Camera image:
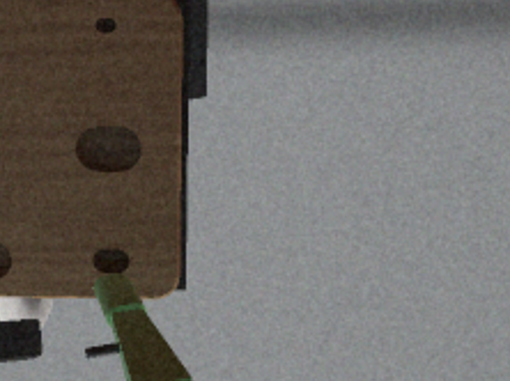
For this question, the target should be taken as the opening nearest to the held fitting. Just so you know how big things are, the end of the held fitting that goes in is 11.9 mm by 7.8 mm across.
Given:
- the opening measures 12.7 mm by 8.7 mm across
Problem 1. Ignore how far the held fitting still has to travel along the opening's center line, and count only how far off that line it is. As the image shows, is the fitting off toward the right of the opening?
Yes
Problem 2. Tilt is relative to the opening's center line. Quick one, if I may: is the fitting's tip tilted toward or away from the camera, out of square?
Toward
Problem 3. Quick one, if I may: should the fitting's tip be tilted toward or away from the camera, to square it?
Away
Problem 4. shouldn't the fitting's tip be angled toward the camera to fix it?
no
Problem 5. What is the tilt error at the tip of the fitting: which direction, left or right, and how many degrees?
Left, 22°
